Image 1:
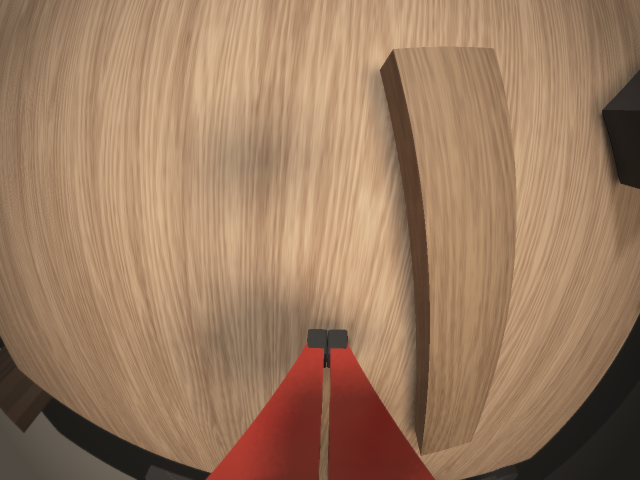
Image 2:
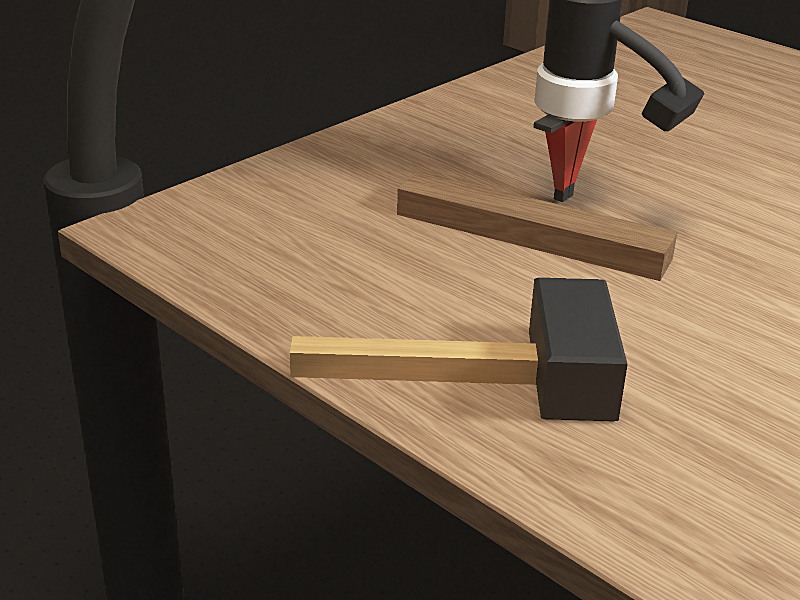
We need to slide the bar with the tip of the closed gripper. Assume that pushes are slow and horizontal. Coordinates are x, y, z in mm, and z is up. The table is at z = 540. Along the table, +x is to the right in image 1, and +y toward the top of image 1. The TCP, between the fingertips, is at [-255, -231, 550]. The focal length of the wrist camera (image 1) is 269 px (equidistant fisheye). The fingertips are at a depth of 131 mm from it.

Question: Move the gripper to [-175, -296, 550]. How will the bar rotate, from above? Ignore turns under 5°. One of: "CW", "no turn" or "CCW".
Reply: CCW
